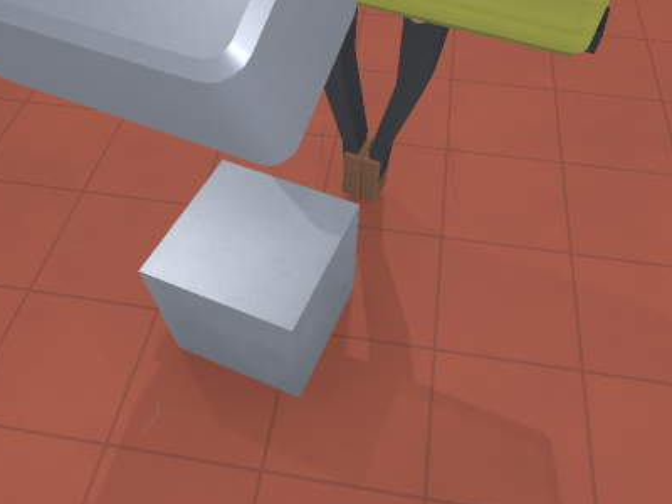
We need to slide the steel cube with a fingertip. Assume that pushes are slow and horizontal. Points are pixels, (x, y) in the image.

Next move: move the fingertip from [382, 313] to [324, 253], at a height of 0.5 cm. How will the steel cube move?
It slides, and turns counterclockwise by about 40° (seen from above).
